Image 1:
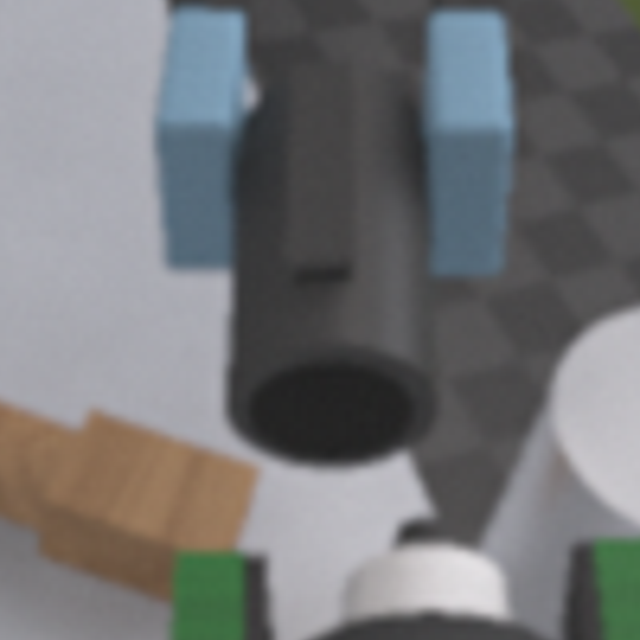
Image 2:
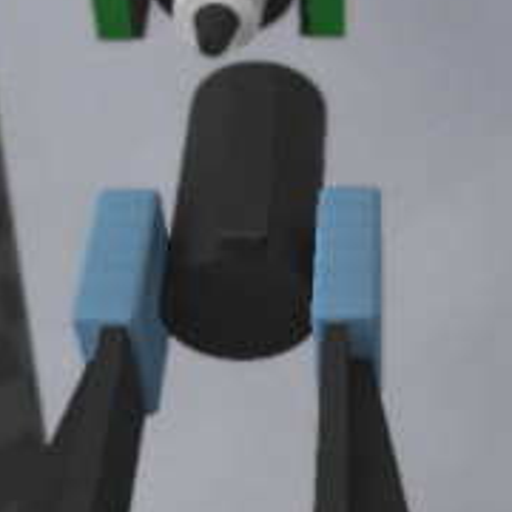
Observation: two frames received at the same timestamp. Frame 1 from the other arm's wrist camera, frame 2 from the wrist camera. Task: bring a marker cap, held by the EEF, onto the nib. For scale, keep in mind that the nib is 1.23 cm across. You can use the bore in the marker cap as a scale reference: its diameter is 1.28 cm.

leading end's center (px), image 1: (330, 412)
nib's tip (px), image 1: (422, 530)
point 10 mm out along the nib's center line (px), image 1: (420, 423)
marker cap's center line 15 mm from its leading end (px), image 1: (332, 265)
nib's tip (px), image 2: (212, 47)
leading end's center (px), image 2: (259, 110)
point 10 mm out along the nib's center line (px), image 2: (203, 103)
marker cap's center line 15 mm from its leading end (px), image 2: (250, 203)
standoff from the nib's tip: 11.1 mm
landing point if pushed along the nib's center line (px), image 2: (265, 47)
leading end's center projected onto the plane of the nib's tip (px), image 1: (327, 531)

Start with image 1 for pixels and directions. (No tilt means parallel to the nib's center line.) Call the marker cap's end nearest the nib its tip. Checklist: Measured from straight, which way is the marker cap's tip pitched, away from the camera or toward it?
The tip is pitched 2° away from the camera.

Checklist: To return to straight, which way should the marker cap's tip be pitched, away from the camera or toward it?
The tip should be pitched 2° toward the camera.

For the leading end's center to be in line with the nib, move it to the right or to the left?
right

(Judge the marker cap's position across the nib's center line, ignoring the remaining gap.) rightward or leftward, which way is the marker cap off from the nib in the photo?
leftward
